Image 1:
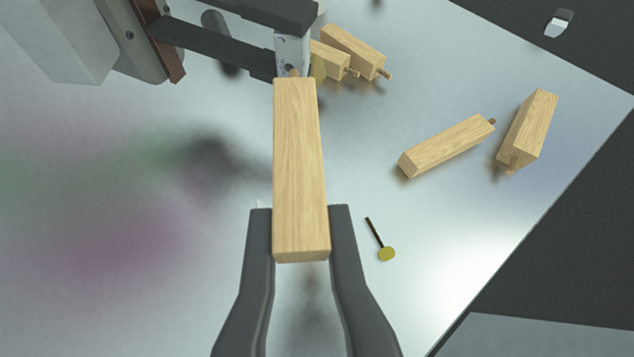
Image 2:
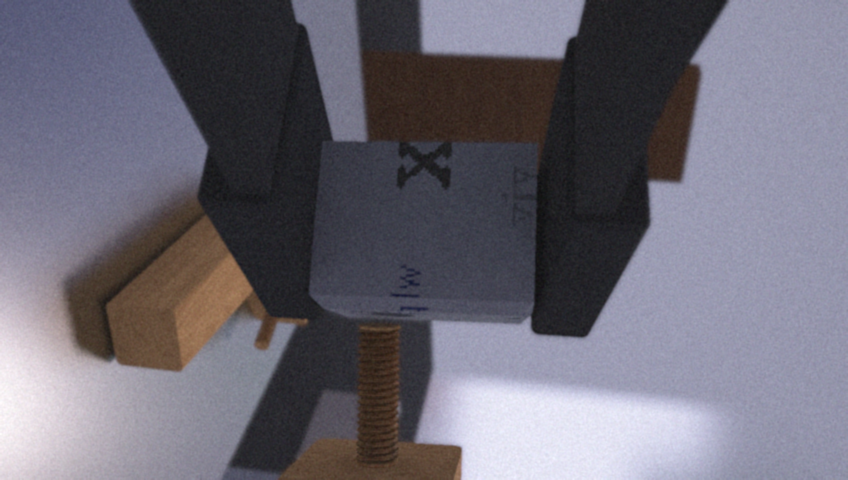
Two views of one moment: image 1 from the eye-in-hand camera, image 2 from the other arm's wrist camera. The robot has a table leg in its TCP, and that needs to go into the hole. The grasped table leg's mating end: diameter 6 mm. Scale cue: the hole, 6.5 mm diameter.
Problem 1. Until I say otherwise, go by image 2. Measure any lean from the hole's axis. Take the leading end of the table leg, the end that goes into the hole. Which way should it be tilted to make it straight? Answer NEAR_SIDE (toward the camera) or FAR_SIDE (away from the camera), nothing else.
FAR_SIDE

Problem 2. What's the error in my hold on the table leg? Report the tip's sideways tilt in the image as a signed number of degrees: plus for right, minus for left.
-2°

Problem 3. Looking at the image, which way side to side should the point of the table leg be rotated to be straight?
Right

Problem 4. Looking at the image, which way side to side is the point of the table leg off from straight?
Left

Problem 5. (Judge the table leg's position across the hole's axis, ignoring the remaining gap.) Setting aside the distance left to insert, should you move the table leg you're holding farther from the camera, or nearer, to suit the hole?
Nearer

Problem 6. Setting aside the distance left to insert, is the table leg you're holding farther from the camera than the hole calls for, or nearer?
Farther

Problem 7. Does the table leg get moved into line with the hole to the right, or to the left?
right

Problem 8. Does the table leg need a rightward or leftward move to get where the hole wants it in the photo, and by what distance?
Rightward, 1.4 mm

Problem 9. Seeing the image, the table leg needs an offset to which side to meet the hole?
The right
